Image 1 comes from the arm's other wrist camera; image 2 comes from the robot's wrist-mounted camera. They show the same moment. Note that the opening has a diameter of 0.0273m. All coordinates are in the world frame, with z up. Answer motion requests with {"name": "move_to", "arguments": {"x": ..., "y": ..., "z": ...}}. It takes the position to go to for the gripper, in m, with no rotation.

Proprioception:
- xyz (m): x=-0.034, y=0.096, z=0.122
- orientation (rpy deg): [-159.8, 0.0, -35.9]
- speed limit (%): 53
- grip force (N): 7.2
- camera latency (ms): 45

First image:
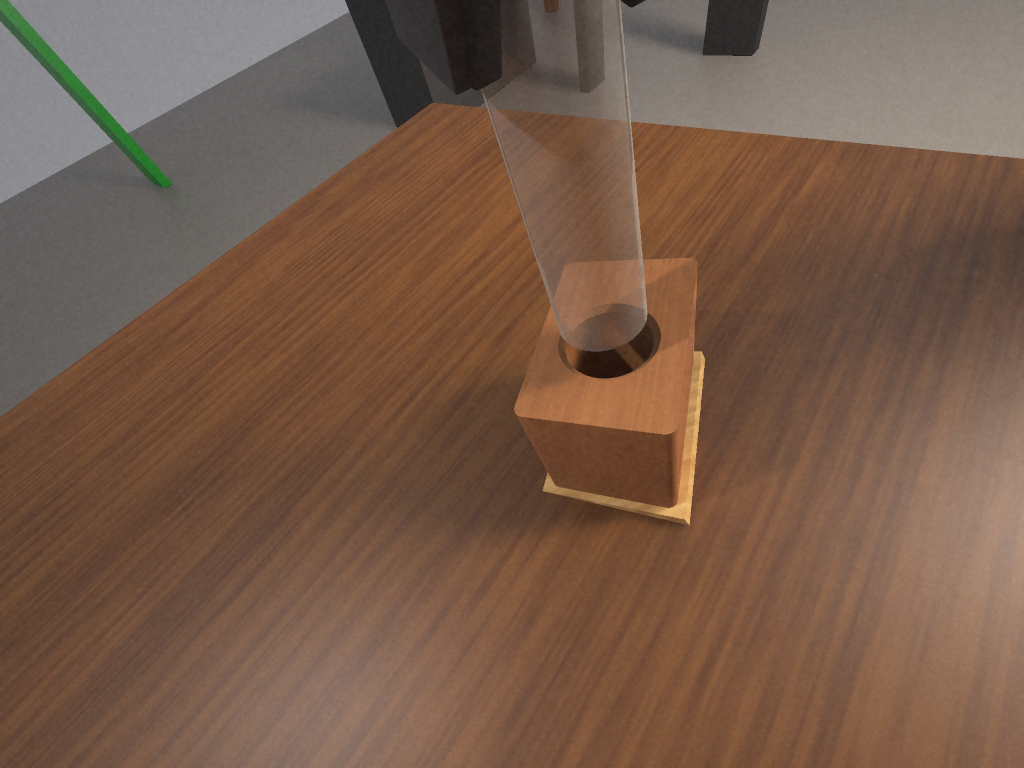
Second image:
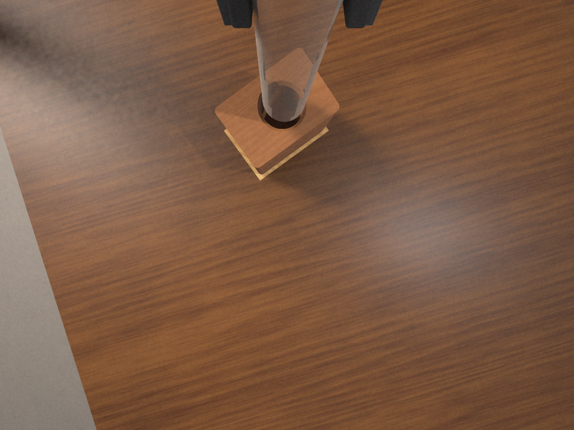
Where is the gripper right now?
x=-0.034, y=0.096, z=0.122

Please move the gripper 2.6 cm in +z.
{"name": "move_to", "arguments": {"x": -0.034, "y": 0.096, "z": 0.148}}
